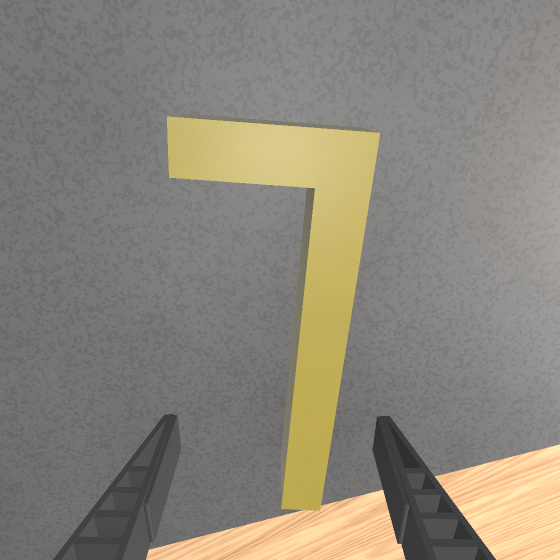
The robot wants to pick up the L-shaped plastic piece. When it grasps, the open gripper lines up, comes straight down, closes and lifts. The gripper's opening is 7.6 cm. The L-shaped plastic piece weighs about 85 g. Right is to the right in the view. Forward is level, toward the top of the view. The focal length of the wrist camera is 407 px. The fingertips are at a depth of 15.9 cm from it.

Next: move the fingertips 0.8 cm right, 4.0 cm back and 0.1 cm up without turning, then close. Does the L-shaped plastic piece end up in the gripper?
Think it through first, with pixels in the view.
Open fingertips: [206, 505] and [384, 506]
Their height above the table: 2.7 cm
Way in: clear.
The fingers overlap it by 0.3 cm from their tips.
Width at the pads: 1.6 cm
Once gripped, the pads press on it head-on.
Weight: about 85 g
Center of mass: [303, 301], 8.8 cm horizontally from the middle of where it's gripped
The pads can hold that.
Answer: Yes

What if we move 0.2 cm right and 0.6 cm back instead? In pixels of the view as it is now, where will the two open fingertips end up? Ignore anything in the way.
[185, 442] and [377, 444]

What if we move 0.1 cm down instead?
[180, 429] and [373, 430]

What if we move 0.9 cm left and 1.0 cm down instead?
[164, 413] and [348, 415]

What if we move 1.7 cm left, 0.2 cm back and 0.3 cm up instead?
[134, 441] and [332, 443]
